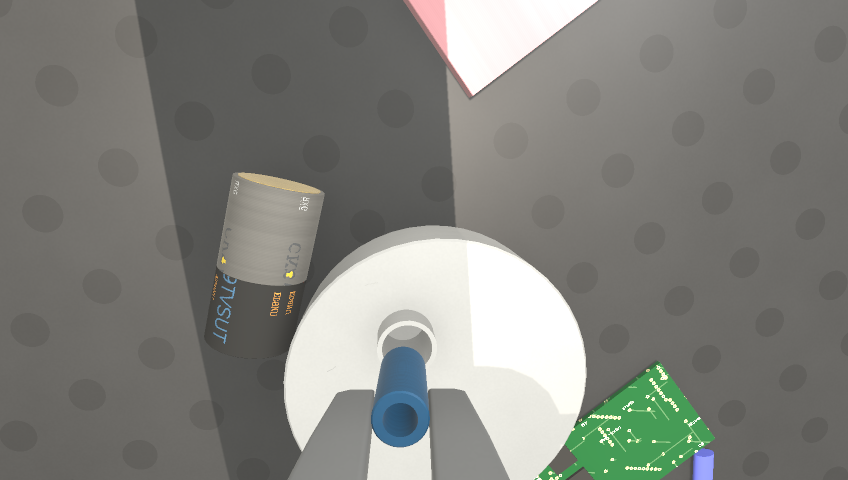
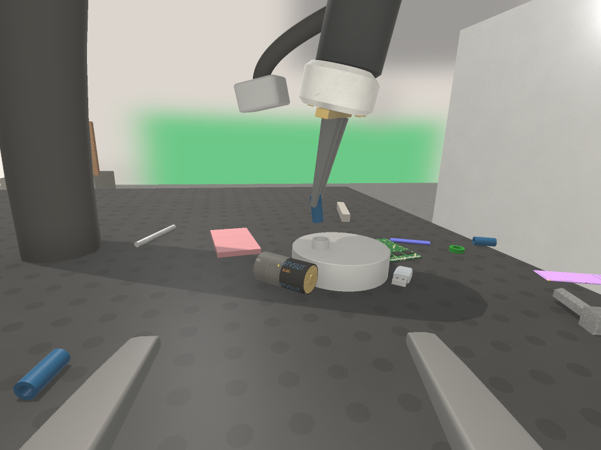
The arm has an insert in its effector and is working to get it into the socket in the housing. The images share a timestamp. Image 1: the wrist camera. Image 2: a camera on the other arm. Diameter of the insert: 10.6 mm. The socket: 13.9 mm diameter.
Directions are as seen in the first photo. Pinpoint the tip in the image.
[403, 368]

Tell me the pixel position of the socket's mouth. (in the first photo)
[407, 349]

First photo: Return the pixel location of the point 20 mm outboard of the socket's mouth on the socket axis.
[412, 386]

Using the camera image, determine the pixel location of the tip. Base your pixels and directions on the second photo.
[317, 221]

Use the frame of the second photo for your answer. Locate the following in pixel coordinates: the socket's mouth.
[320, 238]

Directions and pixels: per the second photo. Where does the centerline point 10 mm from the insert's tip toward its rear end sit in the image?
[316, 210]

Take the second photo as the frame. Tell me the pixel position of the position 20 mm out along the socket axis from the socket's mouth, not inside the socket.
[321, 218]

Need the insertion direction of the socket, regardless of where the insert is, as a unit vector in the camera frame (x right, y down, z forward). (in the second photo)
[-0.03, 0.96, 0.27]

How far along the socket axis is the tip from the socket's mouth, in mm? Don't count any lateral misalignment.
17 mm

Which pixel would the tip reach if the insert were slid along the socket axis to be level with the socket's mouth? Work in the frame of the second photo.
[317, 239]

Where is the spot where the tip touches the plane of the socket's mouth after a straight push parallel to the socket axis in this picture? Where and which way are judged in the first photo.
[400, 337]

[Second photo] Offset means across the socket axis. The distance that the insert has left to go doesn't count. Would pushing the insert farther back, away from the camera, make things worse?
No

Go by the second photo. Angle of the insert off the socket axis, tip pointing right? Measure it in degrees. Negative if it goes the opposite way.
7

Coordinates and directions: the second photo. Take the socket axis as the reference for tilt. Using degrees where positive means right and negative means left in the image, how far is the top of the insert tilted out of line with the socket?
-7°

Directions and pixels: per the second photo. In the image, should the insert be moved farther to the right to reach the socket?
Yes

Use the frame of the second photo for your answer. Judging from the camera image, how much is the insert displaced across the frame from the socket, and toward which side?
4 mm toward the left

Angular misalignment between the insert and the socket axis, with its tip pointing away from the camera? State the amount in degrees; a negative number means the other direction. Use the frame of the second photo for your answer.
2
